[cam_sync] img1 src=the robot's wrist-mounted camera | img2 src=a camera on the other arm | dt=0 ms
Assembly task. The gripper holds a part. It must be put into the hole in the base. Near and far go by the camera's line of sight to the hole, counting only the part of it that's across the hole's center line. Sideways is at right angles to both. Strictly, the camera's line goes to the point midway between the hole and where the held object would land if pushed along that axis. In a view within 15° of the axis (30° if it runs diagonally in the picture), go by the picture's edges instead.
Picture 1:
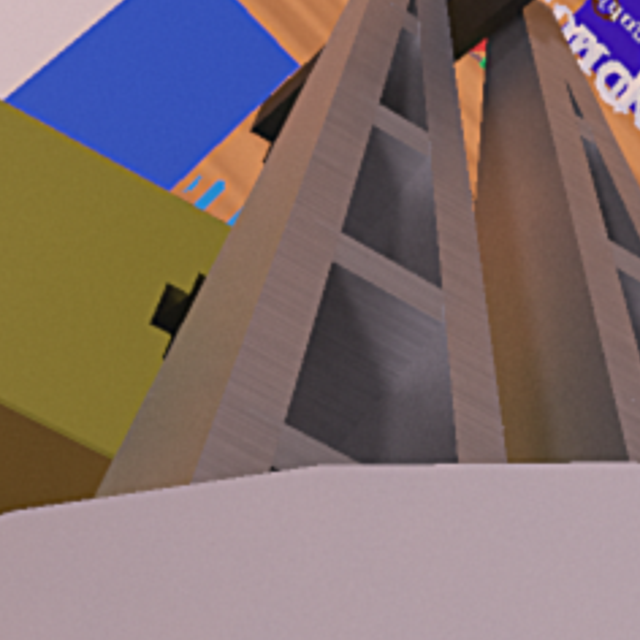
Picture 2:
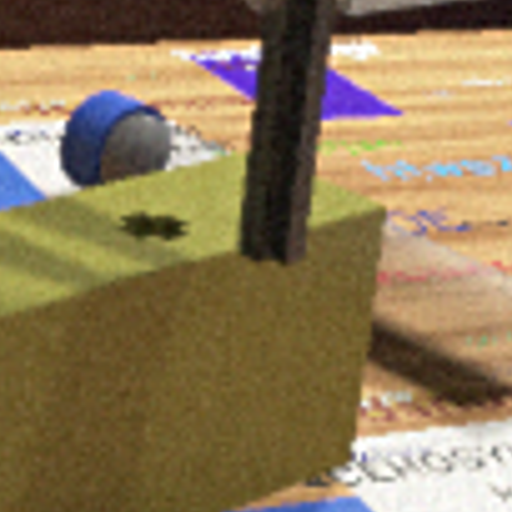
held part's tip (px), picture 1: (289, 139)
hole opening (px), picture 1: (201, 325)
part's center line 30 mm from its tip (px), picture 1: (424, 22)
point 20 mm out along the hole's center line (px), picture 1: (285, 264)
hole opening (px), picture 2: (153, 226)
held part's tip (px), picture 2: (270, 253)
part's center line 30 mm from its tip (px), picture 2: (296, 35)
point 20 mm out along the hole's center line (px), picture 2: (167, 90)
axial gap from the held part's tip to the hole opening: 3.7 mm
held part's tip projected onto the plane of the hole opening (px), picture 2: (267, 279)
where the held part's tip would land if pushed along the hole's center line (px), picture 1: (274, 151)
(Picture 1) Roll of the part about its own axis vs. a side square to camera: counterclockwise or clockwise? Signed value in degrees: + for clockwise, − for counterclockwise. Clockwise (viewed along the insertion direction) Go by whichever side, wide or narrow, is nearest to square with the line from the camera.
-22
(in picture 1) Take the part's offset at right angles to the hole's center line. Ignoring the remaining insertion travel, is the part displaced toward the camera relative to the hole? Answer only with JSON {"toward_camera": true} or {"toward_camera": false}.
{"toward_camera": false}
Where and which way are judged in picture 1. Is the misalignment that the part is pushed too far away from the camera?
Yes
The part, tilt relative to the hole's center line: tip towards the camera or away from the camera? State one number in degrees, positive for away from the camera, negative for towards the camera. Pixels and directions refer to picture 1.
0
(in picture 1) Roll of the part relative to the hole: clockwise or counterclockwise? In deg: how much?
0 degrees
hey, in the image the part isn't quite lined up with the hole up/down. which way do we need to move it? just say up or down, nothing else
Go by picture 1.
down
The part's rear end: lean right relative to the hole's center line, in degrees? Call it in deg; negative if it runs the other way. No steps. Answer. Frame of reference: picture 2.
0
